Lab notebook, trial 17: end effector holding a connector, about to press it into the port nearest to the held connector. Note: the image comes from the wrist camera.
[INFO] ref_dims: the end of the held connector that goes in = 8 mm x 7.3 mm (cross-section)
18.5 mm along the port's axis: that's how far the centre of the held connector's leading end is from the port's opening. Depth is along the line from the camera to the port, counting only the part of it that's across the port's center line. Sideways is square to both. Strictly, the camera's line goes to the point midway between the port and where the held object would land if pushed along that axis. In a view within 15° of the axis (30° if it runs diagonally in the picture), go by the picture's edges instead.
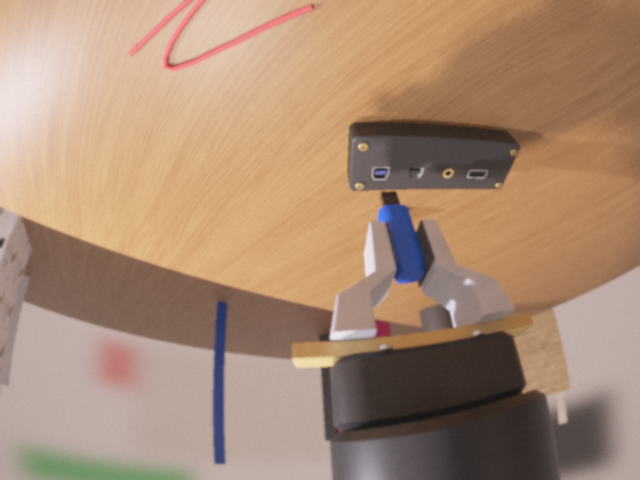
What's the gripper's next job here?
It's lined up and straight, so push it straight in.
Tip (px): (387, 196)
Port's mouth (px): (380, 173)
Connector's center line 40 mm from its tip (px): (405, 261)
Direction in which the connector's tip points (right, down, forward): [-0.05, -0.78, 0.62]
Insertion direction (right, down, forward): [-0.05, -0.78, 0.62]
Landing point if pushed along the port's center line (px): (380, 173)
